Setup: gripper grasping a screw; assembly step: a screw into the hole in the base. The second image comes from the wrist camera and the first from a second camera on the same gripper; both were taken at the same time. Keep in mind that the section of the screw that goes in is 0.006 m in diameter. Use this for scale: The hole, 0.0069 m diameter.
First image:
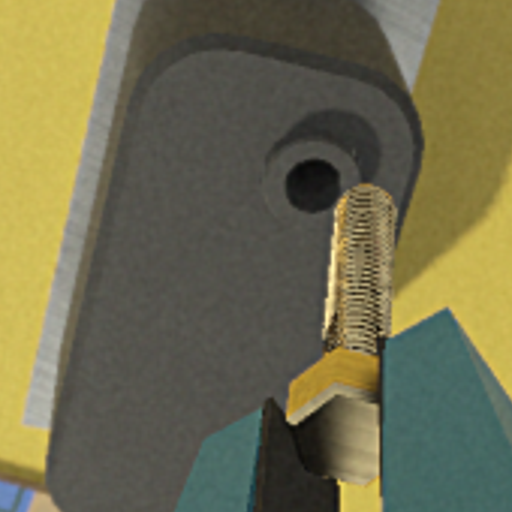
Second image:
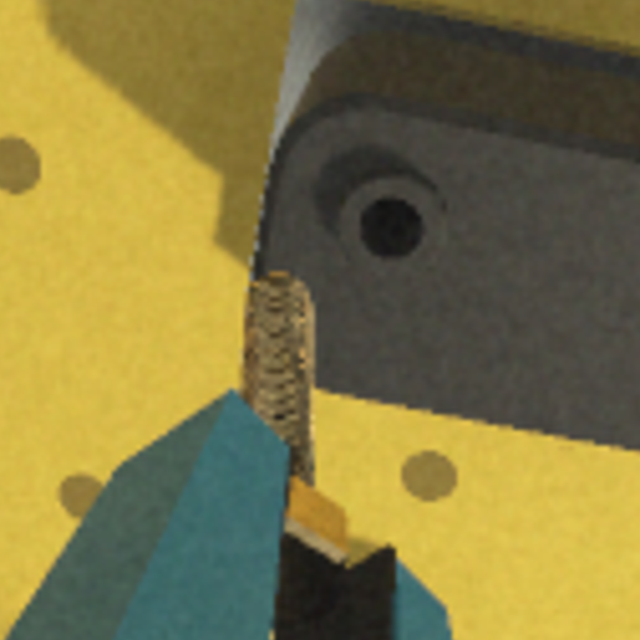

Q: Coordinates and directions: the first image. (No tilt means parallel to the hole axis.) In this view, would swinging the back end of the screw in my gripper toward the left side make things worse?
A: Yes
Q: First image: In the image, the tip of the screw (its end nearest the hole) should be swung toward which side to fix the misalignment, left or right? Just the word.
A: left
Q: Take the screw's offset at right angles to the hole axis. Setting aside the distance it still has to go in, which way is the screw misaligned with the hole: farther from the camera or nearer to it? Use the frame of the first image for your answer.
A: Nearer
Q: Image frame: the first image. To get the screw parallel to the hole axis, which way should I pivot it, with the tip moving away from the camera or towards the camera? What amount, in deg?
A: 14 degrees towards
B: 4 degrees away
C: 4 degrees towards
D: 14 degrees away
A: B
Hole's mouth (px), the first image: (313, 186)
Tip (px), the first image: (366, 209)
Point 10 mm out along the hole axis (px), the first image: (320, 220)
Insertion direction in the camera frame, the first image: [-0.11, -0.45, 0.89]
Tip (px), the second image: (278, 301)
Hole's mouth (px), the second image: (390, 228)
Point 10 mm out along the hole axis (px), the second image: (384, 263)
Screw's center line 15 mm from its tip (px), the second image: (276, 396)
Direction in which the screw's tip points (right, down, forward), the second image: [-0.11, -0.45, 0.89]
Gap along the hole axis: 26.3 mm
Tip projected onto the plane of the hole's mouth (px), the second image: (312, 204)
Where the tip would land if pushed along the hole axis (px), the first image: (340, 119)
